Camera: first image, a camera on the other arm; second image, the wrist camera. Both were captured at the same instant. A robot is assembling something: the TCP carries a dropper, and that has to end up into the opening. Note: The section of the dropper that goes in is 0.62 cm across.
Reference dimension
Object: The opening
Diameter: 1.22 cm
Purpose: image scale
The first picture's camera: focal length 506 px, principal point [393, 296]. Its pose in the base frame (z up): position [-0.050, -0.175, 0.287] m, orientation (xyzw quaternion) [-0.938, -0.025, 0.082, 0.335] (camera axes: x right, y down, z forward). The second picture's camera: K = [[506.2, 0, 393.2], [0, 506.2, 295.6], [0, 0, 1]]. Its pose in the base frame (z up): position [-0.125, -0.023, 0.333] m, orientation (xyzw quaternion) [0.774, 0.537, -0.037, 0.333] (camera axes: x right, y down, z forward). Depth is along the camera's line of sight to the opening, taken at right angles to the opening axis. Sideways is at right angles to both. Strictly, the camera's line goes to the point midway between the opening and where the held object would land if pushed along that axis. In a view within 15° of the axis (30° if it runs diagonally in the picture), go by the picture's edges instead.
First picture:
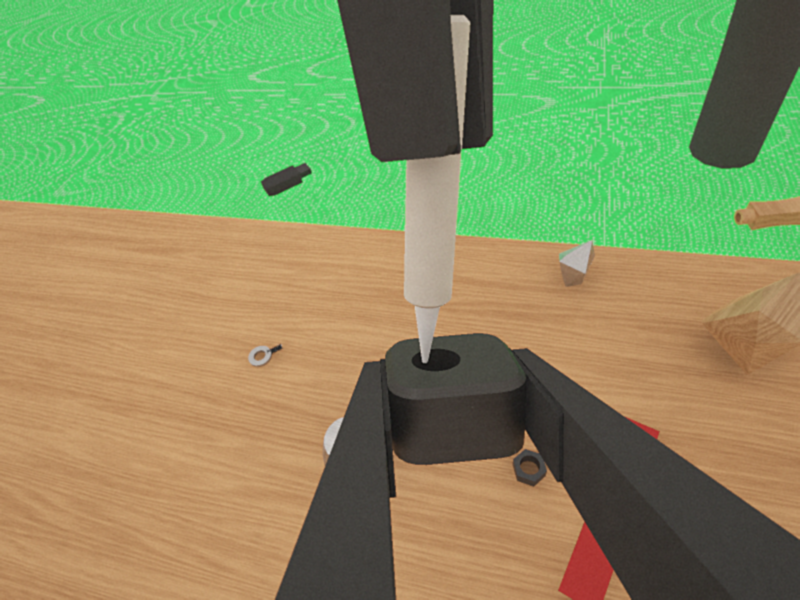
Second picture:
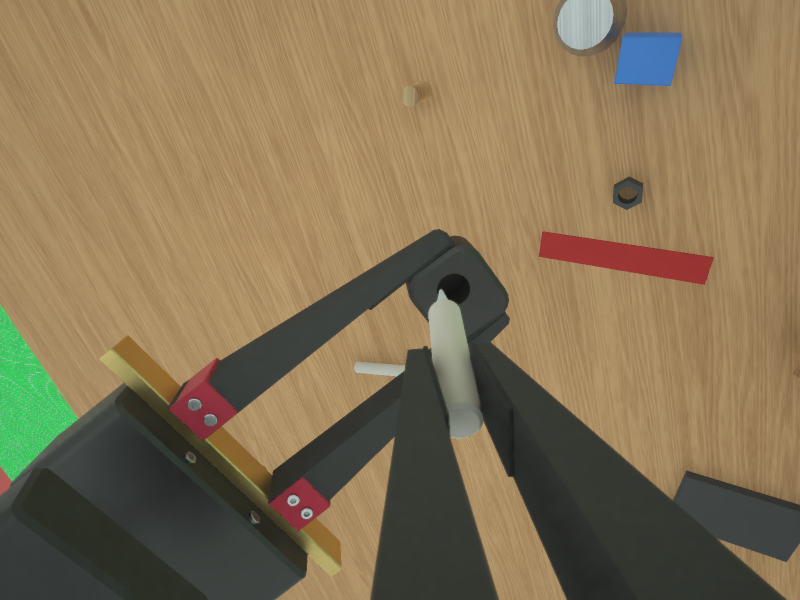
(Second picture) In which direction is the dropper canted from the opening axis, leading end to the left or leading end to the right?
right
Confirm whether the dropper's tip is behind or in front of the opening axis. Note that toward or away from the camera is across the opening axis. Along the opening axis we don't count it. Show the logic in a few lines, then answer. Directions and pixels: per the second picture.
The second picture: leading end at [441, 290], opening at [453, 289]
The first picture: leading end at [424, 361], opening at [435, 359]
Let g be the gap along the axis, d the offset away from the second picture's camera, and s the offset to the right in the second picture
s ≈ -4.3 mm
In the second picture it looks -1.8 mm out along the axis: 0.34 g + 0.94 d + 0.03 s = -1.8
In the first picture it looks -0.3 mm out along the axis: 0.89 g - 0.03 d + 0.46 s = -0.3
Solving: g = 1.8 mm, d = -2.4 mm
Answer: in front
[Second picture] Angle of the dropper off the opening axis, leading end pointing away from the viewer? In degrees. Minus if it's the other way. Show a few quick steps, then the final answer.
Leading end at [441, 290]
50 mm back along its center line: [452, 368]
If it were straight, that would be at [467, 346]
The difference has a component of 14.7 px away from the viewer
At about 3.35 px/mm, that's 14.7 / 3.35 = 4.4 mm
Its back end leans asin(4.4 / 50) = 5° that way, so its leading end points toward the viewer
Answer: -5
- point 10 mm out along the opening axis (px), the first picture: [434, 322]
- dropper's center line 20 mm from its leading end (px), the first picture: [428, 286]
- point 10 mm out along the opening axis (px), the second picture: [458, 298]
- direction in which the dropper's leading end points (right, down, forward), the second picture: [0.02, -0.43, 0.90]
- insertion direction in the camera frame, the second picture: [-0.05, -0.31, 0.95]
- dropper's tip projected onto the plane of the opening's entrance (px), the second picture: [440, 289]
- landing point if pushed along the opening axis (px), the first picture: [425, 367]
